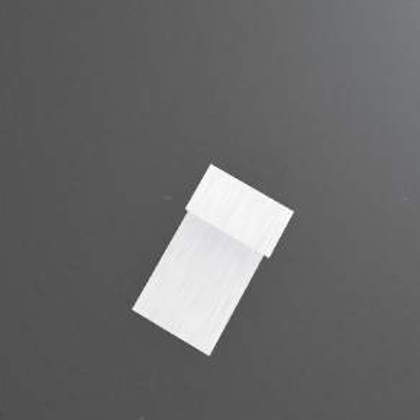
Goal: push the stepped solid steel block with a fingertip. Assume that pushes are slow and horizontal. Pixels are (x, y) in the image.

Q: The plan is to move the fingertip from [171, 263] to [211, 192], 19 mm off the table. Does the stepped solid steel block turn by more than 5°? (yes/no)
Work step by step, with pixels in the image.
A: In the image, it goes mostly up.
The center of mass is at [222, 238].
The push's line passes left of the center of mass.
Pushing up, left of the center of mass, turns it clockwise.
Answer: yes
